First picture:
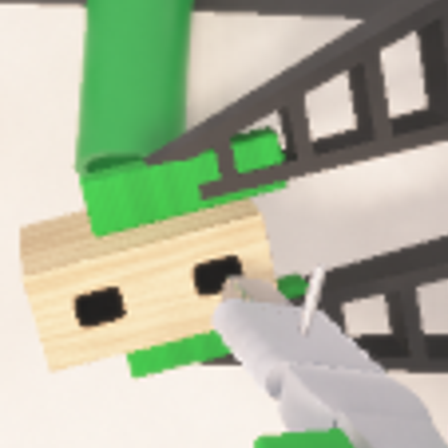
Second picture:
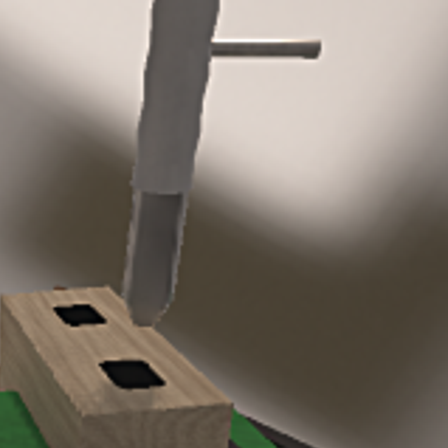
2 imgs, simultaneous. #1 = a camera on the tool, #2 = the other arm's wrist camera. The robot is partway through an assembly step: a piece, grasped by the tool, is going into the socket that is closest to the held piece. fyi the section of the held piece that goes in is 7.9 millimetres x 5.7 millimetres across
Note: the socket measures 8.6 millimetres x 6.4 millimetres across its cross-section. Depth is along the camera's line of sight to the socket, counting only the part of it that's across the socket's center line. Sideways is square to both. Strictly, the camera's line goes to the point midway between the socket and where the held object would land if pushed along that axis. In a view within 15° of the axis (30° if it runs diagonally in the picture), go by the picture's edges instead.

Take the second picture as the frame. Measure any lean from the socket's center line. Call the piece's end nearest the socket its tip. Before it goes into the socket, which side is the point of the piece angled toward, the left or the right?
It's angled toward the left.
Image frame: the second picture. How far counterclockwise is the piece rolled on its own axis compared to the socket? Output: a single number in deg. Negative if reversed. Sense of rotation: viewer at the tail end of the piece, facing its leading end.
-25
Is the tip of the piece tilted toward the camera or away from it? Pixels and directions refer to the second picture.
away
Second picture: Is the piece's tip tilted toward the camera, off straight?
No.
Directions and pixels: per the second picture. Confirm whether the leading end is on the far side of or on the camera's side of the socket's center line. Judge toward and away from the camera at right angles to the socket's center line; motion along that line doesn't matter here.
Camera's side
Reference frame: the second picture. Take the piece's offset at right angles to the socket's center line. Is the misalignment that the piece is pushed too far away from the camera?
No
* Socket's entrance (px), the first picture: (218, 276)
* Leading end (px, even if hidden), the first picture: (239, 287)
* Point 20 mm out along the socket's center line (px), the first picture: (240, 316)
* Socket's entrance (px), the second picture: (131, 373)
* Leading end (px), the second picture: (144, 320)
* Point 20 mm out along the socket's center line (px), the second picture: (143, 221)
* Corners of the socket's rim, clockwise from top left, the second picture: (95, 361), (142, 357), (169, 386), (119, 390)
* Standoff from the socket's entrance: 8 mm
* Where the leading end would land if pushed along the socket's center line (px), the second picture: (138, 380)
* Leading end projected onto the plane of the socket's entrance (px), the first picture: (230, 271)
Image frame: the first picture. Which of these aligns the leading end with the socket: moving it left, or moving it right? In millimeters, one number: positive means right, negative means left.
-2
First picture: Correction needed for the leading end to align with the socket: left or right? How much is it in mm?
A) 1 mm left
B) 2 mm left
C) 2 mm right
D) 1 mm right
B
